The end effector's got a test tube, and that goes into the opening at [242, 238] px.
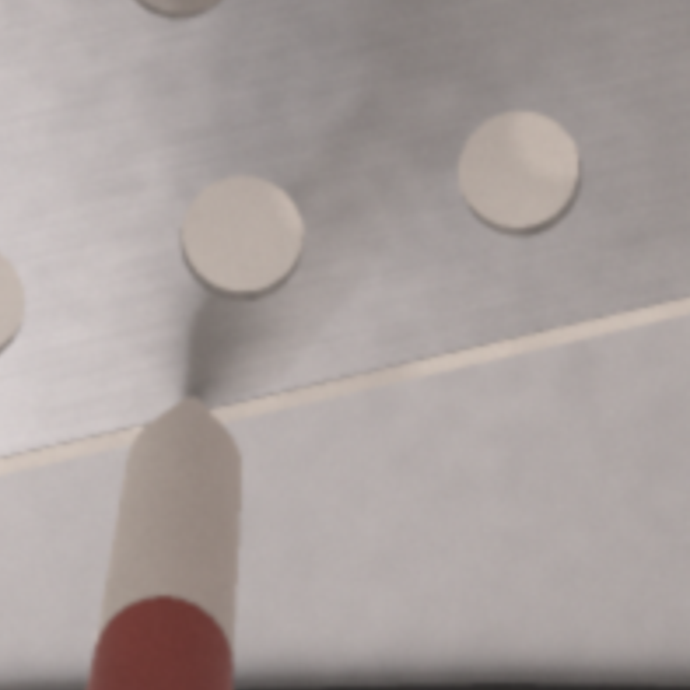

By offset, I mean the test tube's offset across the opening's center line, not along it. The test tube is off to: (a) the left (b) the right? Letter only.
a
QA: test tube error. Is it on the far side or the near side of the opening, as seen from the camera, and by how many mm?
Far side, 16.1 mm
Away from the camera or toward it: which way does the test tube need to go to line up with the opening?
toward
